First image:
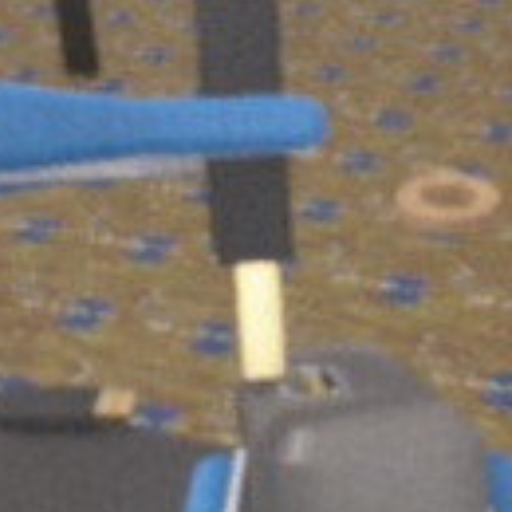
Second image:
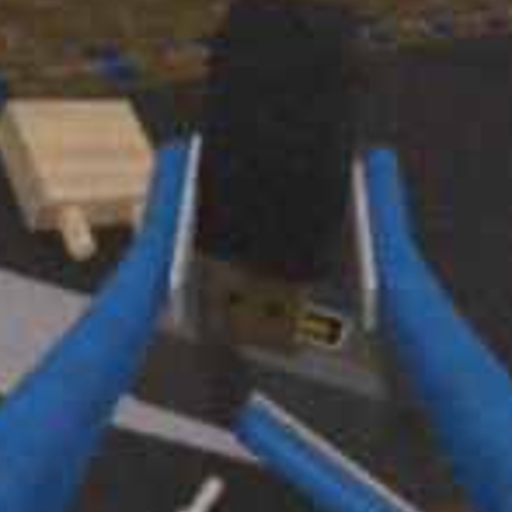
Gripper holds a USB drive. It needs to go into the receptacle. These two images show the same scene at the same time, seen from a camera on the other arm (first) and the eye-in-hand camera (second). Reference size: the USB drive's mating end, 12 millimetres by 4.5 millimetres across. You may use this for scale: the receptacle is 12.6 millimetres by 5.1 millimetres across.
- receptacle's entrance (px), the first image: (308, 380)
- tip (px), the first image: (259, 368)
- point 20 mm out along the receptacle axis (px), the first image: (296, 189)
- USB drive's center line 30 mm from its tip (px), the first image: (239, 85)
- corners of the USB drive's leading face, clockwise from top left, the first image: (234, 361), (274, 357), (286, 376), (243, 380)
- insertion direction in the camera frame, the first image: [0.06, 0.99, 0.15]
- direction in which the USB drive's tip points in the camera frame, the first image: [0.06, 0.99, 0.14]
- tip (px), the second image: (254, 327)
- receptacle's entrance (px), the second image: (294, 319)
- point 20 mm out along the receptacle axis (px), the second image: (314, 195)
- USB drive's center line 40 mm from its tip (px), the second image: (289, 53)
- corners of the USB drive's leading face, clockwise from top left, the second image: (217, 304), (303, 329), (294, 352), (205, 326)
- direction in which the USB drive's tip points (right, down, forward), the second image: [-0.11, 0.89, 0.44]
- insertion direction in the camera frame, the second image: [-0.12, 0.89, 0.44]
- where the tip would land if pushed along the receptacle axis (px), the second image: (254, 333)
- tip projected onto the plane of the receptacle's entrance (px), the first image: (260, 377)
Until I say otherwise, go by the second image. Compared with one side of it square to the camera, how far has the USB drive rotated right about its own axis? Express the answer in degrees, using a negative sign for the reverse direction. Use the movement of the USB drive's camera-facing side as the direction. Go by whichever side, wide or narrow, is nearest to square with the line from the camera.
-13.2
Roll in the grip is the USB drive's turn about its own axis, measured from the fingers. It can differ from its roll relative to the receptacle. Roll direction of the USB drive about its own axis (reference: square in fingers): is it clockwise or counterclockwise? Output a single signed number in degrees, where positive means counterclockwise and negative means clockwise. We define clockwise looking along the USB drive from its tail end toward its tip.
-16.5
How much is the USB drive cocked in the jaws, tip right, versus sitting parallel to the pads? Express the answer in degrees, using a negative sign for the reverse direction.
-5.1
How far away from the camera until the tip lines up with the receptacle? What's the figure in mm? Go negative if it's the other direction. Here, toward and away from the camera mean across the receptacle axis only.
3.8
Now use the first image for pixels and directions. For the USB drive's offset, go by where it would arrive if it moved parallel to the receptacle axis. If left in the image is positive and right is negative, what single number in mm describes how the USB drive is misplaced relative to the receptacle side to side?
+5.2 mm
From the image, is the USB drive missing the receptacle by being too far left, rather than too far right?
Yes
